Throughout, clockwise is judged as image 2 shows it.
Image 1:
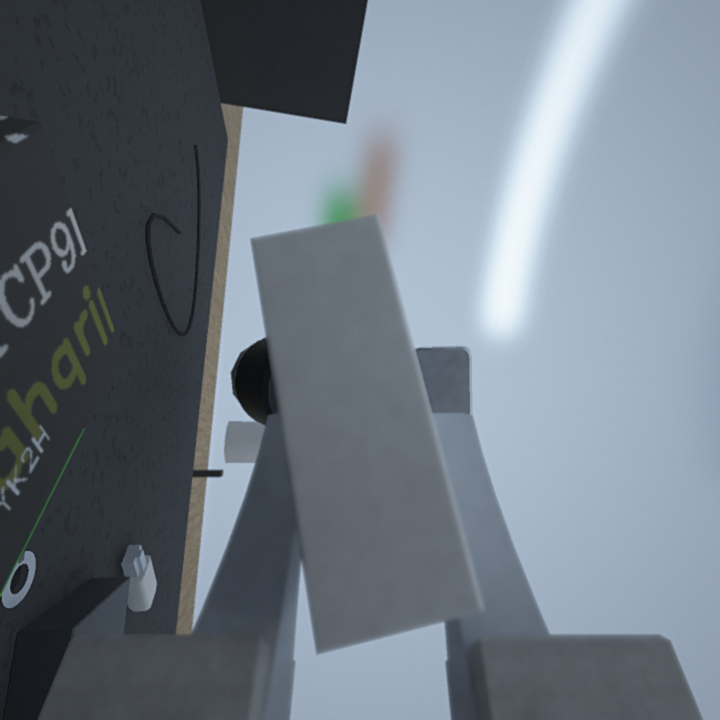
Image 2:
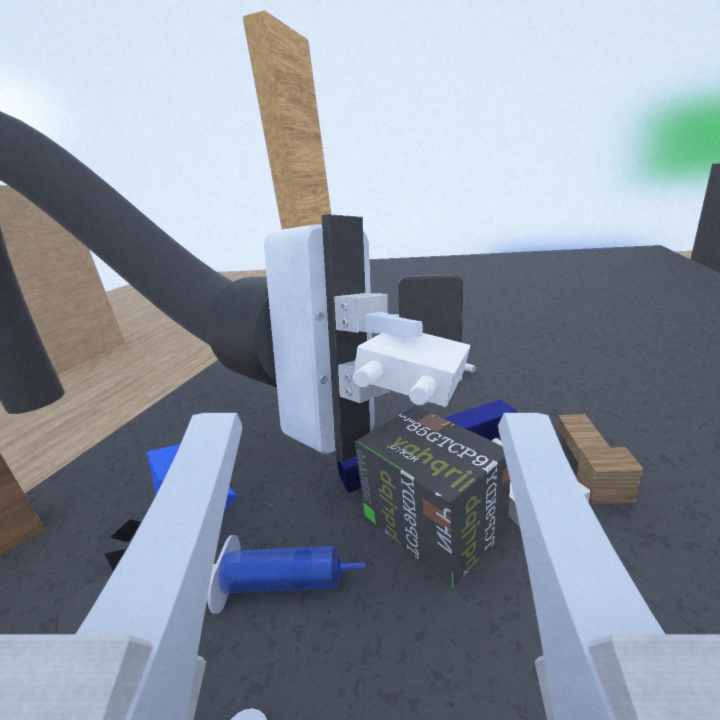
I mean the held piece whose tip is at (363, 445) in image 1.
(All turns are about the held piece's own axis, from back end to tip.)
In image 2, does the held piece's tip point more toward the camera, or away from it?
Toward

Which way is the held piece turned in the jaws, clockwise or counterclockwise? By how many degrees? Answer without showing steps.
13° clockwise
